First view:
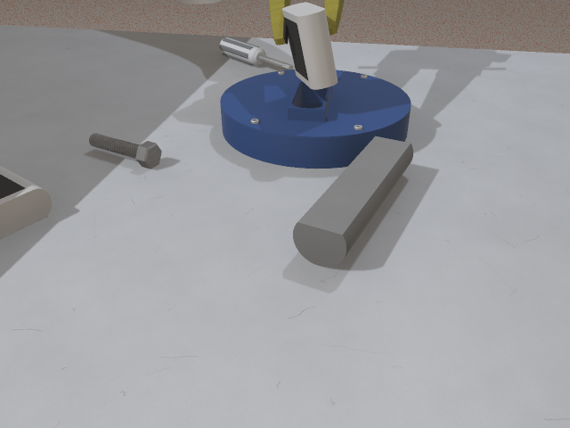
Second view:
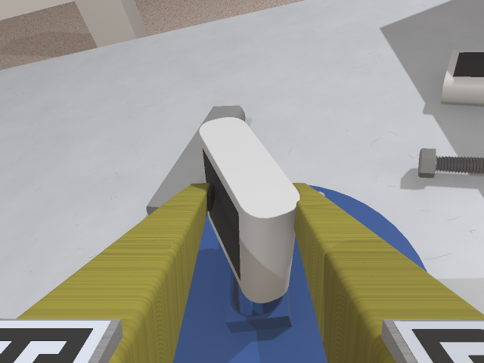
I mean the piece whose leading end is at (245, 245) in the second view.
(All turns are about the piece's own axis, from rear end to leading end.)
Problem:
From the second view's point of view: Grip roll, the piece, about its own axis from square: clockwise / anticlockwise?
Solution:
Anticlockwise
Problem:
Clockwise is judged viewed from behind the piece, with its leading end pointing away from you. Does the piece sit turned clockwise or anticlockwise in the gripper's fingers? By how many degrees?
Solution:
Anticlockwise, 23°
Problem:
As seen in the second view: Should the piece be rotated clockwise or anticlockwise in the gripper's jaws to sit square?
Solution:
Clockwise
